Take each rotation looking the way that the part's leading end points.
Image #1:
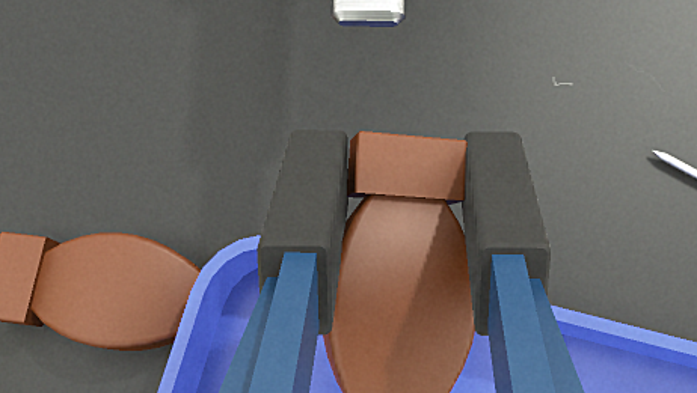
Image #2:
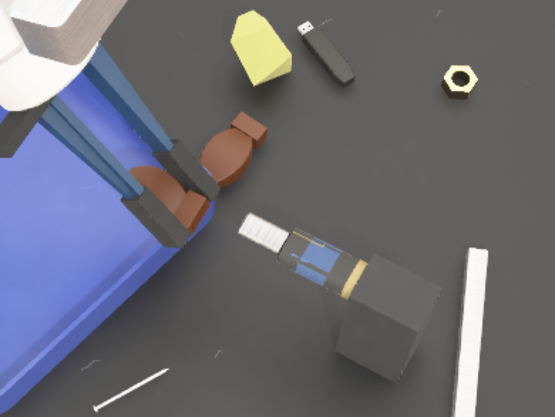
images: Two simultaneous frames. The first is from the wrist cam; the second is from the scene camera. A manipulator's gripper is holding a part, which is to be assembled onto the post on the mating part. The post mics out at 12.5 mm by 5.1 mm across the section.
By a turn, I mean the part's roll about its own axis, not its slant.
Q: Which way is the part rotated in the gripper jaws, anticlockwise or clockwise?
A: Clockwise
